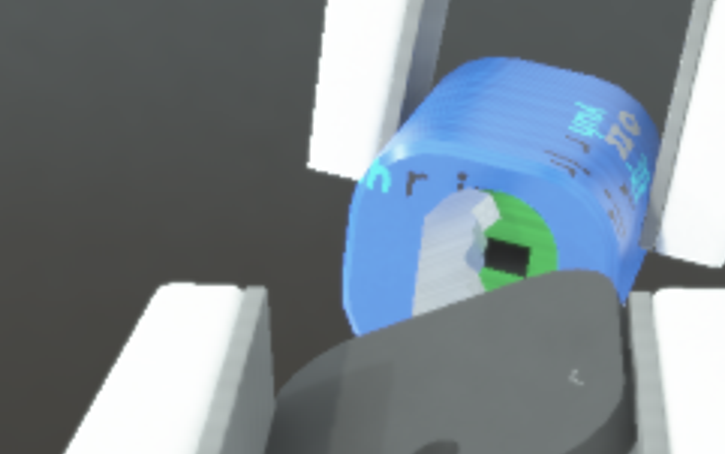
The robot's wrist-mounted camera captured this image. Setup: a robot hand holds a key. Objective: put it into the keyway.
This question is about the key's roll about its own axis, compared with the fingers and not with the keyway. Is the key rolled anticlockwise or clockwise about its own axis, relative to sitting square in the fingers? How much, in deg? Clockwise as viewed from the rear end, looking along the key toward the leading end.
21.6° anticlockwise
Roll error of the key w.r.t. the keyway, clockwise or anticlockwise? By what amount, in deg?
29.8° anticlockwise
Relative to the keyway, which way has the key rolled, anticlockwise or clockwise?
anticlockwise
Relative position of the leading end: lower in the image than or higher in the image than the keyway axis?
higher
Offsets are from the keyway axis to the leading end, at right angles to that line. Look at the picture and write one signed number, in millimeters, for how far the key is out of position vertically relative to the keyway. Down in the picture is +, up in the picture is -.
-5 mm
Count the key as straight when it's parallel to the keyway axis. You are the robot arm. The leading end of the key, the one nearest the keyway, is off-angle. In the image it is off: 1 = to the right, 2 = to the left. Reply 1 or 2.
2
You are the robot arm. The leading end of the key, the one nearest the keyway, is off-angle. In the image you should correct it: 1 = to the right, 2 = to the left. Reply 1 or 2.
1
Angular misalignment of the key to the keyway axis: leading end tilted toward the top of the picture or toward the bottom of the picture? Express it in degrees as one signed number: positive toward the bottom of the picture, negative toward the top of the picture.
-1.4
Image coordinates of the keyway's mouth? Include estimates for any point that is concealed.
(491, 253)
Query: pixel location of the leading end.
(464, 202)
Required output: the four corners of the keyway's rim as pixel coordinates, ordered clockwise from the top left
(455, 228), (531, 247), (526, 277), (450, 259)
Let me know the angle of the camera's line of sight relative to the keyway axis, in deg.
28.7
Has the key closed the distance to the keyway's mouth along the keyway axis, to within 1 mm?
yes
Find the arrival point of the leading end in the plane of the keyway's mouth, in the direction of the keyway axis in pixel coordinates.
(466, 199)
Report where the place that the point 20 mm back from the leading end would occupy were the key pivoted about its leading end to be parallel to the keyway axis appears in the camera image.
(396, 301)
